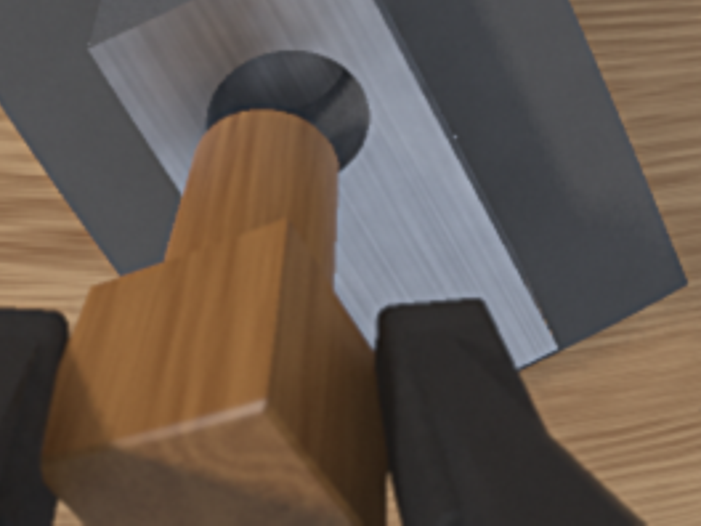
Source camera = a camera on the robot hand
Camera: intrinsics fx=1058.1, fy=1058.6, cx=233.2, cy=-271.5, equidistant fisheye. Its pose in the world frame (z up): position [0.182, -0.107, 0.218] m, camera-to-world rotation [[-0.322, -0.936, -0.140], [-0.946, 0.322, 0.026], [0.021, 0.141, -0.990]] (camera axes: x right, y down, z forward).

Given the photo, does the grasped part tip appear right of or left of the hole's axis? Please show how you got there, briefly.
Tip at (265, 168), hole at (288, 122)
Gap along the axis ≈ 7.1 mm
Pushed straight in, it lands at (263, 139)
Its miss has a component of 27.1 px left
Scale that way ≈ 8.04 px/mm
Offset = 27.1 / 8.04 = 3.4 mm
=> left
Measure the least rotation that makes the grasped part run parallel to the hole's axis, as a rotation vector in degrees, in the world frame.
[7, -2, 0]
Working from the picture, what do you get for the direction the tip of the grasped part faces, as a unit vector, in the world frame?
[-0.03, -0.12, -0.99]
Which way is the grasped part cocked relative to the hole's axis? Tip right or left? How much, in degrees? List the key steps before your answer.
Tip at (265, 168)
50 mm back along its center line: (213, 482)
If it were straight, that would be at (295, 481)
The difference has a component of 81.3 px left
At about 12.66 px/mm, that's 81.3 / 12.66 = 6.4 mm
Its tail end leans asin(6.4 / 50) = 7° that way, so its tip points right
=> 7° right
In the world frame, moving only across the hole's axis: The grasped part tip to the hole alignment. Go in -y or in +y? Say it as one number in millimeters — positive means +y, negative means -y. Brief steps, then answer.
Move right ≈ 3.4 mm, along [-0.21, -0.98, 0.00]
Move away from the camera ≈ -2.0 mm, along [-0.98, 0.21, 0.00]
y: 3.4 × -0.98 + -2.0 × 0.21 = -3.8 mm
=> -3.8
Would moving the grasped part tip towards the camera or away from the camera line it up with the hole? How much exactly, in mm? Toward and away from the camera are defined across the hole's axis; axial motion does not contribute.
2.0 mm towards
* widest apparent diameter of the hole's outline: 164 px
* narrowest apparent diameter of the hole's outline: 139 px
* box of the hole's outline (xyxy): [206, 50, 370, 189]
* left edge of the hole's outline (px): (206, 131)
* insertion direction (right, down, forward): [-0.02, -0.14, 0.99]
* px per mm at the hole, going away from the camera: 6.8
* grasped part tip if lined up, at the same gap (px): (292, 151)
